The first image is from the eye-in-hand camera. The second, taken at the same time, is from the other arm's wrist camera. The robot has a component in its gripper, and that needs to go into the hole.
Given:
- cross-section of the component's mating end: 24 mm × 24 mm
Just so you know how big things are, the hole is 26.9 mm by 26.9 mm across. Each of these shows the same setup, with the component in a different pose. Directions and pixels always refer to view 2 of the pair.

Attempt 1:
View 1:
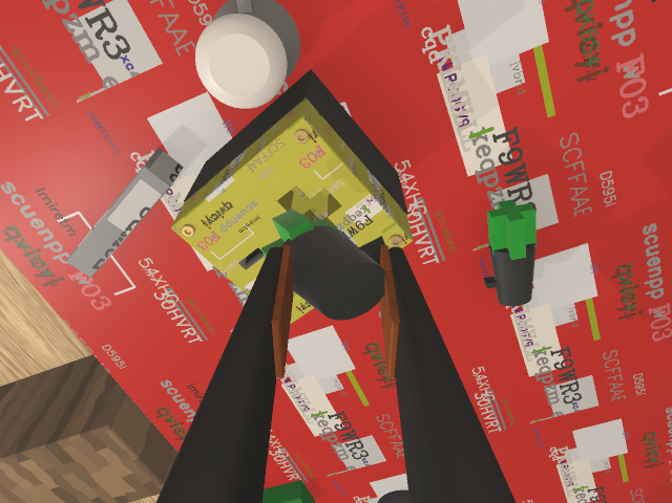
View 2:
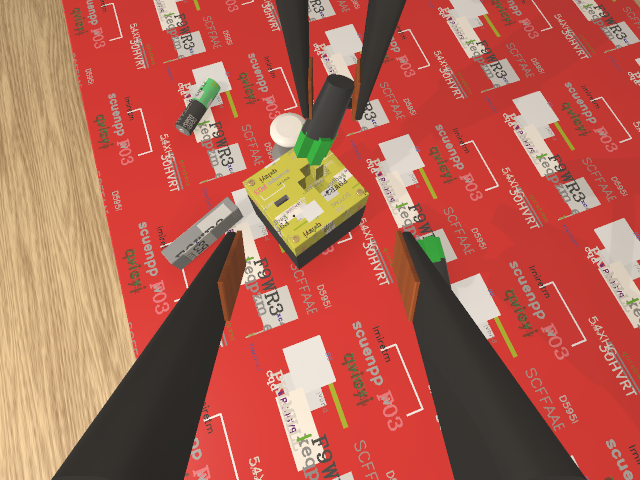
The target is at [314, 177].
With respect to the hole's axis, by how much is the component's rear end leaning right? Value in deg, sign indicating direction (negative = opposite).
20

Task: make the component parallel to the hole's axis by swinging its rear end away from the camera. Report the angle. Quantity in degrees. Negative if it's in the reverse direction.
-17

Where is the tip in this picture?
[309, 154]

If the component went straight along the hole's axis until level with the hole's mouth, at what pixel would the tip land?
[310, 172]

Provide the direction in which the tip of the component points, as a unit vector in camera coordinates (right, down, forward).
[-0.33, 0.54, 0.77]

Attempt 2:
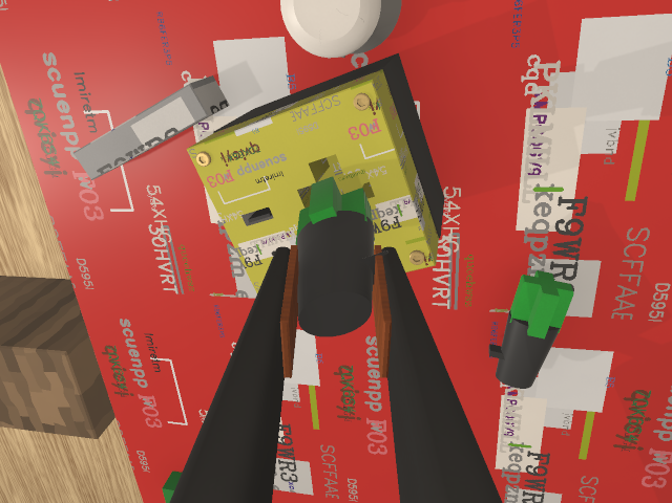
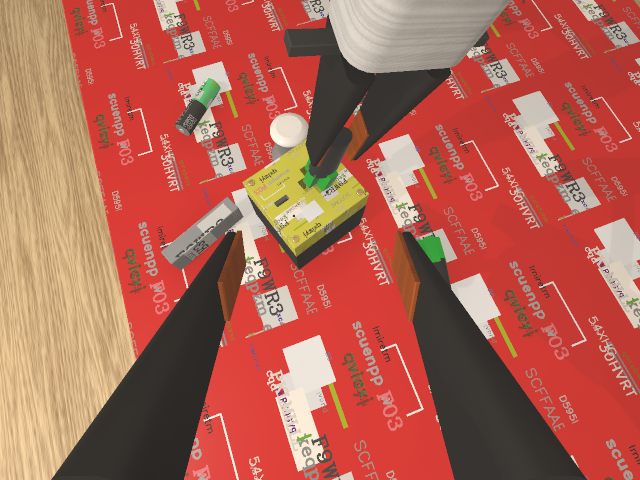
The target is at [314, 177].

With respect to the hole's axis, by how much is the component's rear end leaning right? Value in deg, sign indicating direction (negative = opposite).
13

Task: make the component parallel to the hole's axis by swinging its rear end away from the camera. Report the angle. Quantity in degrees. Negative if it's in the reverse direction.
1

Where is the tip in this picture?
[317, 177]

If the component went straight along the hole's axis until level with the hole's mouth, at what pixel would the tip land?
[317, 181]

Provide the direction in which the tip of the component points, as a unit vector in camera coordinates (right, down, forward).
[-0.23, 0.27, 0.93]

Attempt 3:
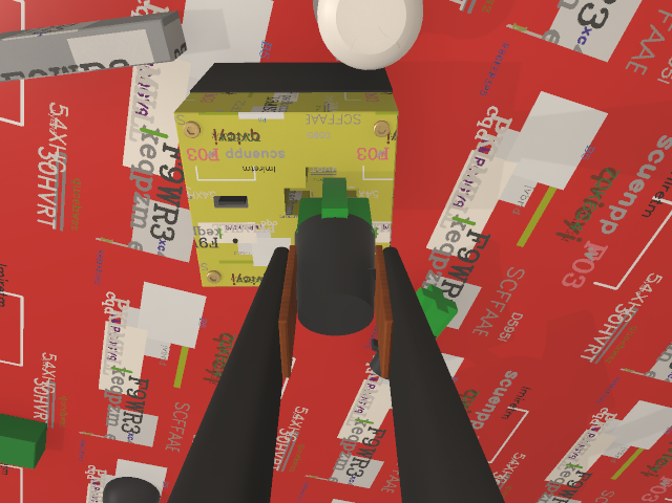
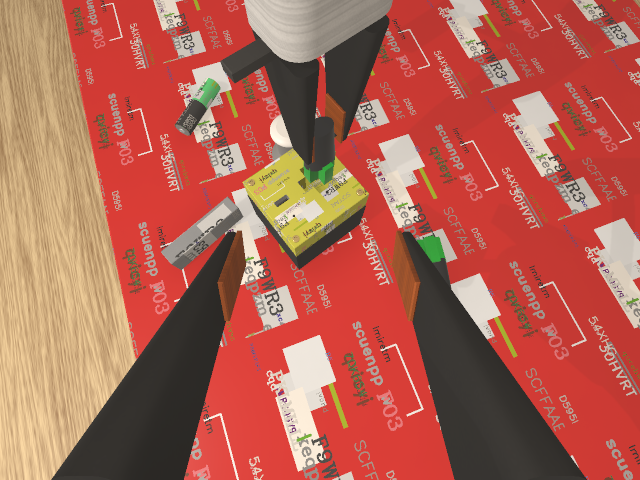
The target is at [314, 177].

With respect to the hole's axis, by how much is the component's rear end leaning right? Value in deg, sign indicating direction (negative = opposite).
0

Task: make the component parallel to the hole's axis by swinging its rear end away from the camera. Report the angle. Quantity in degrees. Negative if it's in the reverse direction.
0

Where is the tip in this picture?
[319, 172]

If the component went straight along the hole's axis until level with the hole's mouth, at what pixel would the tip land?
[319, 174]

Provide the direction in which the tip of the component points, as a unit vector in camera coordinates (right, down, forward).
[-0.01, 0.30, 0.95]

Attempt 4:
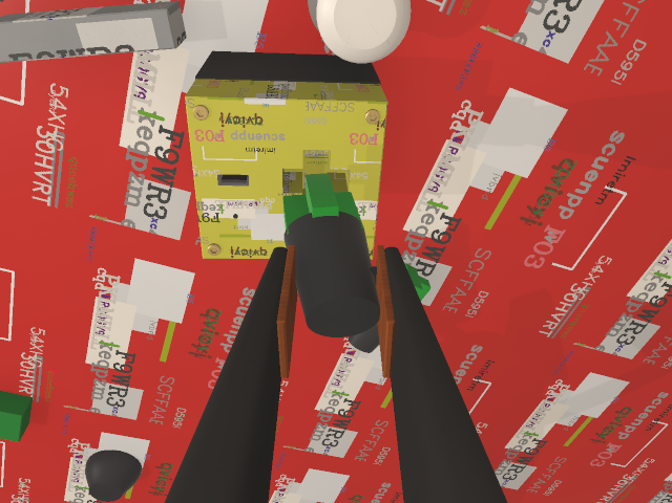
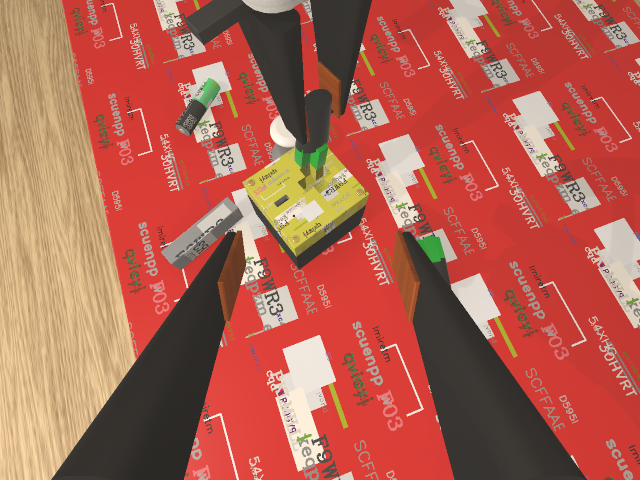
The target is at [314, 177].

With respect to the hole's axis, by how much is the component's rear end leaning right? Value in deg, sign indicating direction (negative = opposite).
5

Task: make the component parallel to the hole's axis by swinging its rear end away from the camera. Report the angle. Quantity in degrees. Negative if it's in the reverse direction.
-2

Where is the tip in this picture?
[310, 156]

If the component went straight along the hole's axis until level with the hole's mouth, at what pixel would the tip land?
[310, 173]

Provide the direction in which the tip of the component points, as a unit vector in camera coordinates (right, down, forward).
[-0.09, 0.33, 0.94]

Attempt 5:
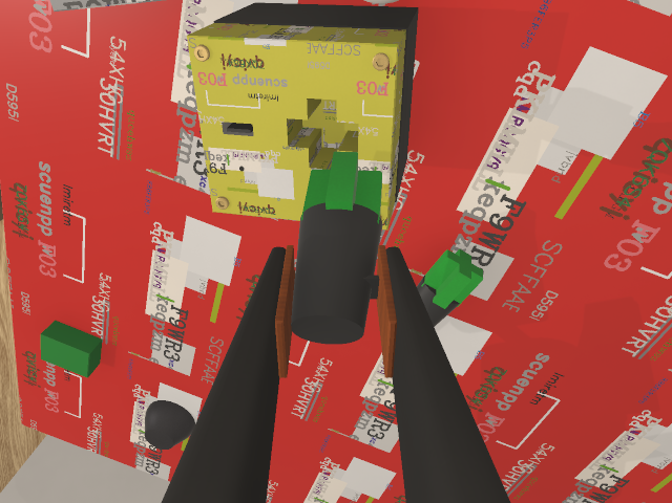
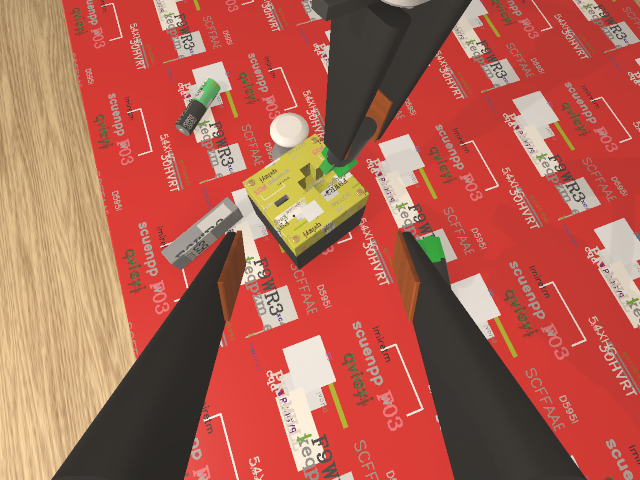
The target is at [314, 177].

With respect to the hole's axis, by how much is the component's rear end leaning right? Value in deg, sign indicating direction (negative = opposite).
14

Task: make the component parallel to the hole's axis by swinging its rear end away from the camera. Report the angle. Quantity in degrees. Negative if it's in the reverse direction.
8

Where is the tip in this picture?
[333, 163]

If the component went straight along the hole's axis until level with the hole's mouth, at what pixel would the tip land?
[332, 175]

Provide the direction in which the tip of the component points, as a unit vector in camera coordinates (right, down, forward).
[-0.25, 0.15, 0.96]

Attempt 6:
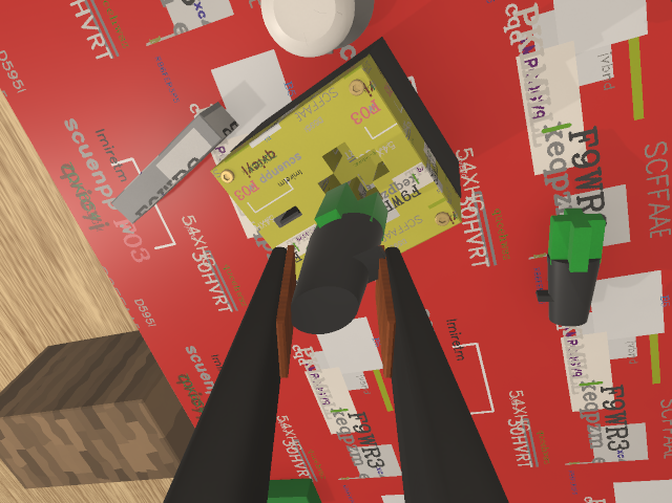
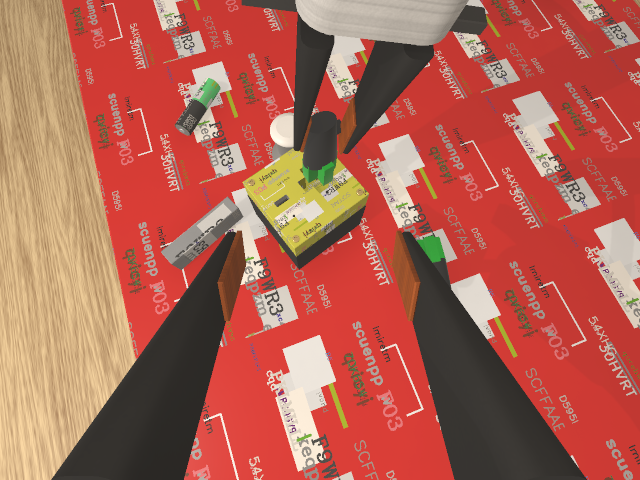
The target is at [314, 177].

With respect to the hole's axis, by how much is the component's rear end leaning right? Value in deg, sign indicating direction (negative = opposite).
1

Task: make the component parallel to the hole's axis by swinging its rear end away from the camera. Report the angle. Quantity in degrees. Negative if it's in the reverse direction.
-1

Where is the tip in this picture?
[319, 171]

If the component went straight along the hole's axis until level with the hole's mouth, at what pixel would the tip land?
[319, 183]

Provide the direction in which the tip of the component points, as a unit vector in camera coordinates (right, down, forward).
[-0.02, 0.31, 0.95]
